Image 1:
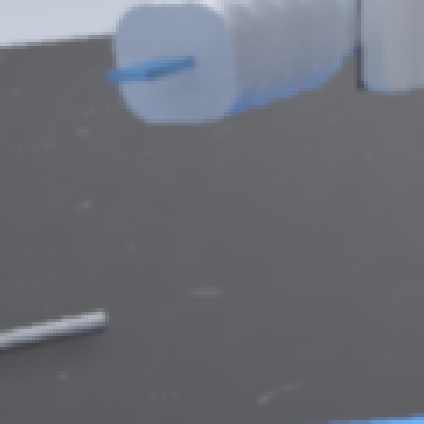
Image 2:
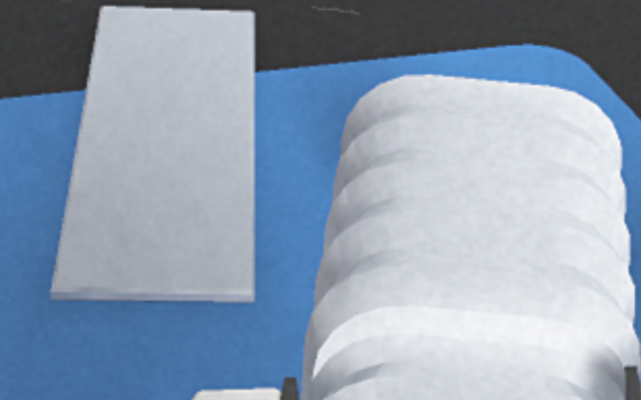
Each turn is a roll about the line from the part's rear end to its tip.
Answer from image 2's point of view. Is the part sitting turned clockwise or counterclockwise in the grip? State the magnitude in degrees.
9° clockwise
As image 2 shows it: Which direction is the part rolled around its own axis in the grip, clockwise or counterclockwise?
Clockwise
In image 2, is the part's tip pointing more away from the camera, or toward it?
Away
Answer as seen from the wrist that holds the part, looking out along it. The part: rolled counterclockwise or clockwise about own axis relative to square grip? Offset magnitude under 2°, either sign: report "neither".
Clockwise
